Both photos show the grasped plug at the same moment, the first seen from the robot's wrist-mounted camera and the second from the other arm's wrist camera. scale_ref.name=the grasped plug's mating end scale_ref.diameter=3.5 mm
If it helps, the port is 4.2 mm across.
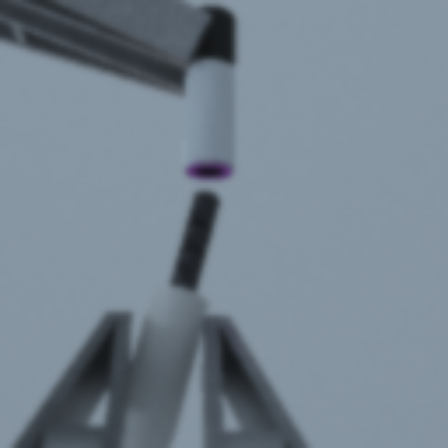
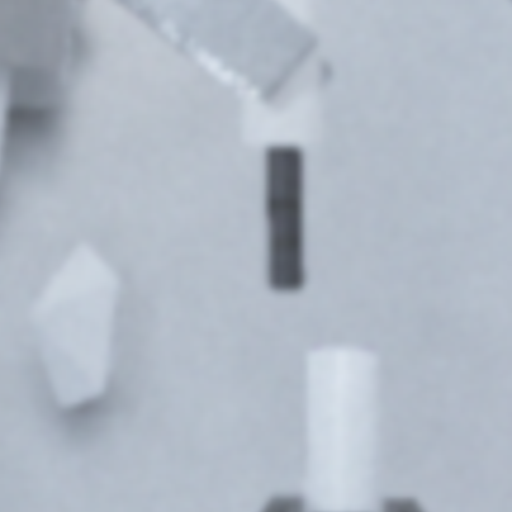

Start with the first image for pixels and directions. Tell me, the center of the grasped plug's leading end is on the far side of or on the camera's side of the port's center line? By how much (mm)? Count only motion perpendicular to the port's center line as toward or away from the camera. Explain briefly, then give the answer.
The first image: tip at [208, 194], port at [209, 171]
The second image: tip at [286, 291], port at [345, 349]
Let g be the gap along the axis, d the offset away from the first image's camera, and s the offset to the right in the first image
s ≈ 0.0 mm
In the first image it looks 2.9 mm out along the axis: 0.93 g + 0.37 d = 2.9
In the second image it looks -5.7 mm across the axis (right is positive): 1.0 d + 0.08 s = -5.7
Solving: g = 5.4 mm, d = -5.7 mm
So: 5.7 mm to the camera's side
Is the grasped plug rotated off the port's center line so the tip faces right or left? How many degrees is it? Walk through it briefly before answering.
Tip at [208, 194]
30 mm back along its center line: [146, 424]
If it were straight, that would be at [204, 434]
The difference has a component of 58.1 px left
At about 8.47 px/mm, that's 58.1 / 8.47 = 6.9 mm
Its back end leans asin(6.9 / 30) = 13° that way, so its tip points right
So: 13 deg right
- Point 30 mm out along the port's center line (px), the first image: [204, 398]
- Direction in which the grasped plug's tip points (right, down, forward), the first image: [0.26, -0.83, 0.48]
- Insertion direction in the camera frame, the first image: [0.04, -0.87, 0.49]
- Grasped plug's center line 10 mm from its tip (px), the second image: [284, 185]
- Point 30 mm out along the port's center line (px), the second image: [349, 39]
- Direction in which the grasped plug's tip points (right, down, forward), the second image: [0.02, 1.00, -0.02]
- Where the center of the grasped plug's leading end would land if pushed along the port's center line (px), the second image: [285, 348]
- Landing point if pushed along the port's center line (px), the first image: [209, 155]
